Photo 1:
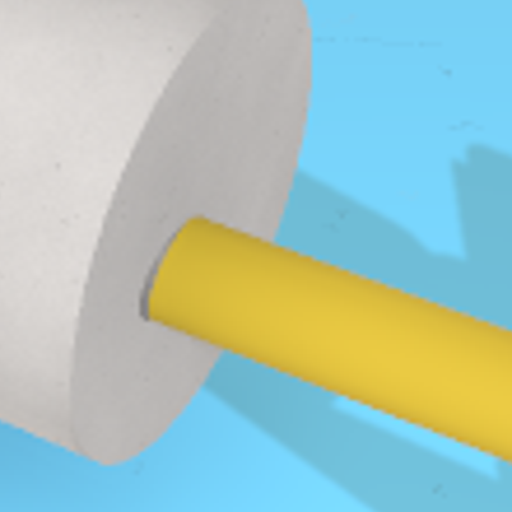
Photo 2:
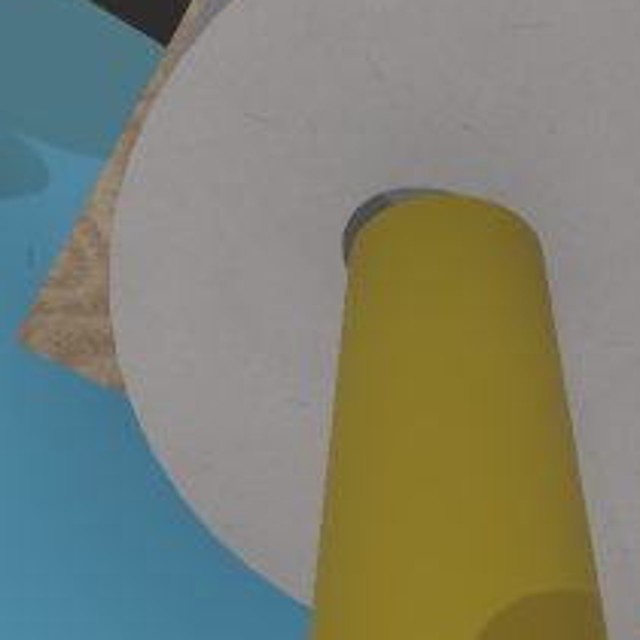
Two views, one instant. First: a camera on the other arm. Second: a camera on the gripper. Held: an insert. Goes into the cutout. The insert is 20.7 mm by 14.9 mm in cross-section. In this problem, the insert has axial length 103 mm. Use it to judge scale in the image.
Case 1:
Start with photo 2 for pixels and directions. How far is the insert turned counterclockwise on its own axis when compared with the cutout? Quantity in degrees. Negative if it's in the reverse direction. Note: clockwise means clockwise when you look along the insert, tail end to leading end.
30

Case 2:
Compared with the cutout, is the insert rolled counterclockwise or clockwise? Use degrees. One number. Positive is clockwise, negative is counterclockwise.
-30

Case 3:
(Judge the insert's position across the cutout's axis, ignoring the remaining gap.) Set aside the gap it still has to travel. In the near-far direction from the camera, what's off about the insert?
It's too near the camera.

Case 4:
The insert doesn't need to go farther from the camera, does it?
Yes, it does.

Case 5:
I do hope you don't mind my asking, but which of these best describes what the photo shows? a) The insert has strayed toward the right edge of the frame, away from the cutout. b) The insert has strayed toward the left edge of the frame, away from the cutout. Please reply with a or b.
a

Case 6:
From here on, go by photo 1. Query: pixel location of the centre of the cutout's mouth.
[169, 271]

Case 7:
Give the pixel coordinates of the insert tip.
[175, 268]

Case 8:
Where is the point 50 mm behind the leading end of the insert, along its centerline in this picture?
[437, 368]

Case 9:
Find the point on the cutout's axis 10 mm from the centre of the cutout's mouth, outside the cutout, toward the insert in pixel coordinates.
[219, 290]

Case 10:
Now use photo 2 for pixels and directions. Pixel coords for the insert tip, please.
[446, 260]

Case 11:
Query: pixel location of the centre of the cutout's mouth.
[440, 265]

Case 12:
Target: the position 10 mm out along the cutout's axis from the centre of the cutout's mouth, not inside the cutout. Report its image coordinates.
[441, 302]

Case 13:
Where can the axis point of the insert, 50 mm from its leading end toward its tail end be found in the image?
[453, 497]

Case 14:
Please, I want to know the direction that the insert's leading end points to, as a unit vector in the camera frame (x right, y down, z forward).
[-0.03, -0.32, 0.95]

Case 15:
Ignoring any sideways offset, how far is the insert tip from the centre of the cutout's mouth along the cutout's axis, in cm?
0.11 cm

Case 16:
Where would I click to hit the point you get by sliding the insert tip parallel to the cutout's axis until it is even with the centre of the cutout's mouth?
[446, 256]

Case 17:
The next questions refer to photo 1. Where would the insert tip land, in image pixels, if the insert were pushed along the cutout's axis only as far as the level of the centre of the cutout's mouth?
[170, 266]
